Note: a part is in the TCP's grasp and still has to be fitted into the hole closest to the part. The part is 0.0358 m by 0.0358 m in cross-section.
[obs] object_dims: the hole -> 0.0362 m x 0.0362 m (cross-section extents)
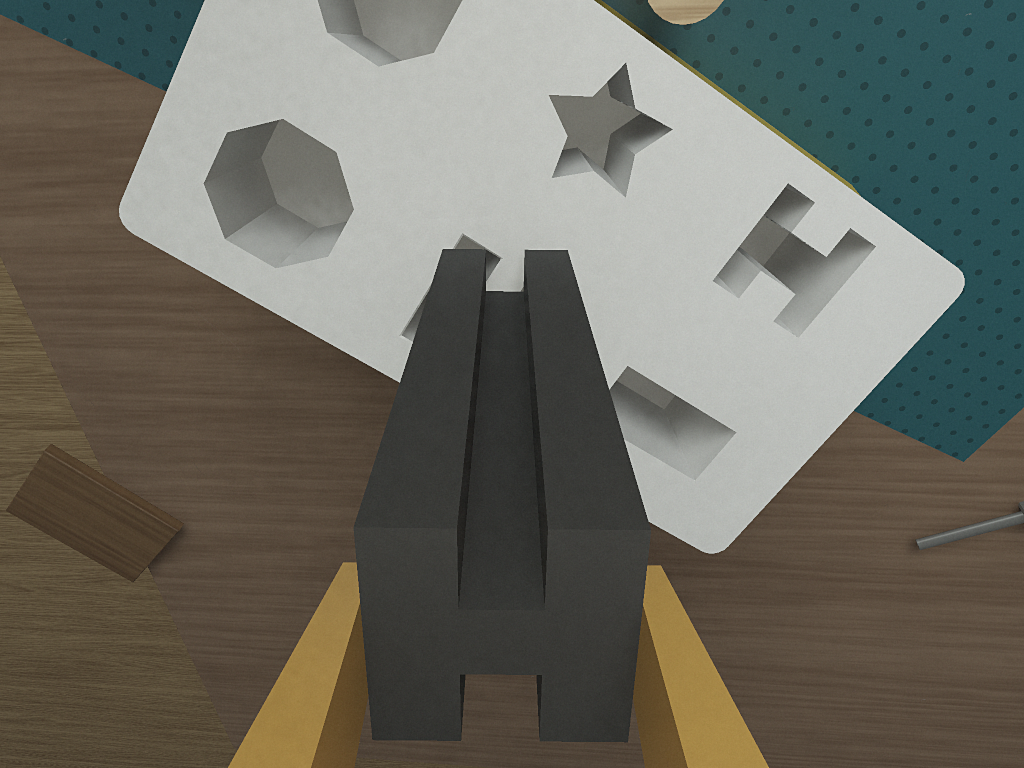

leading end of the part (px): (504, 309)
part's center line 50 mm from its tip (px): (503, 377)
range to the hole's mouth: 22.4 cm
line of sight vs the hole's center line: 19°
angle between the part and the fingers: 0°
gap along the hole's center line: 1.3 mm
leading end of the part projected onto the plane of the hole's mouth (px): (504, 307)
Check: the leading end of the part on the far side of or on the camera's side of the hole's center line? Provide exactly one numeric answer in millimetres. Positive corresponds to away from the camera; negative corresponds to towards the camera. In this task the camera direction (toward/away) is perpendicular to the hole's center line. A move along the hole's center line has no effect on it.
-3.8
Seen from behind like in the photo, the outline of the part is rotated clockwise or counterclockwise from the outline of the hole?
counterclockwise
